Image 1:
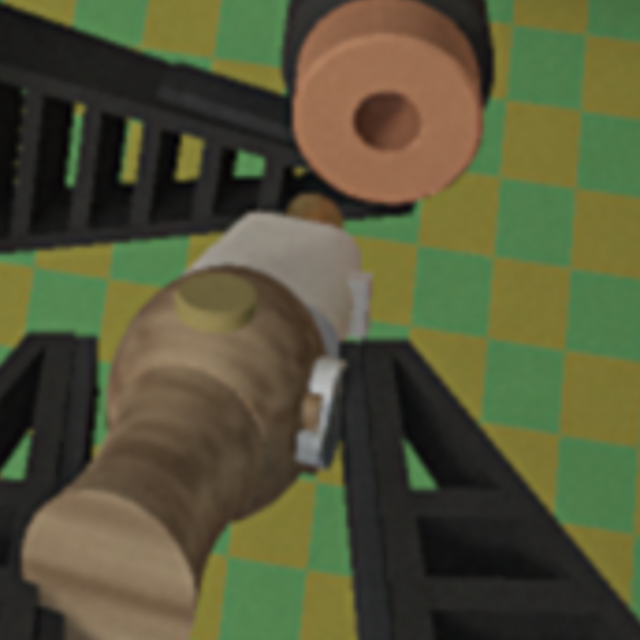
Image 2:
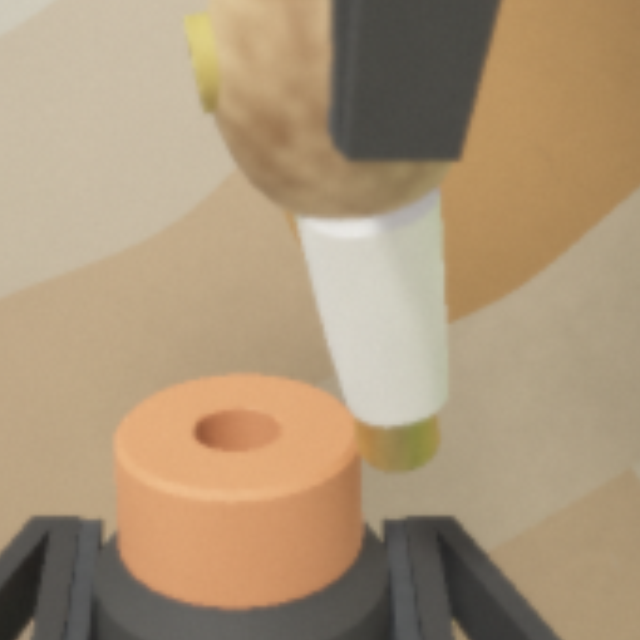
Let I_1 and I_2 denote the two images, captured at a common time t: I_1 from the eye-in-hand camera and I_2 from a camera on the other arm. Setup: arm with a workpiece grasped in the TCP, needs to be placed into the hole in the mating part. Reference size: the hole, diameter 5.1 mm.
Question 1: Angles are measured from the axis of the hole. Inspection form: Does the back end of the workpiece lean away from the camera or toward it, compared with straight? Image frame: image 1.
The back end leans 10° toward the camera.
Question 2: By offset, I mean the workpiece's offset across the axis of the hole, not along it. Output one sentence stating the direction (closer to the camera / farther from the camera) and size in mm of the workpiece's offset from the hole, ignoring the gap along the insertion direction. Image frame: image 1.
The workpiece is 8.3 mm farther from the camera.
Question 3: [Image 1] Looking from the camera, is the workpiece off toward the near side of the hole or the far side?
Far side
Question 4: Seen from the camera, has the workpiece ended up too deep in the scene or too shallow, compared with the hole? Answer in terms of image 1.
Too deep
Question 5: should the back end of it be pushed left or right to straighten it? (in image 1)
right
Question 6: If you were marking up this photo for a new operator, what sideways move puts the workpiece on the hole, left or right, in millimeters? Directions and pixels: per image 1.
Right, 5.2 mm
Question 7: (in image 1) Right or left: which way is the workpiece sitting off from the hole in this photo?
left
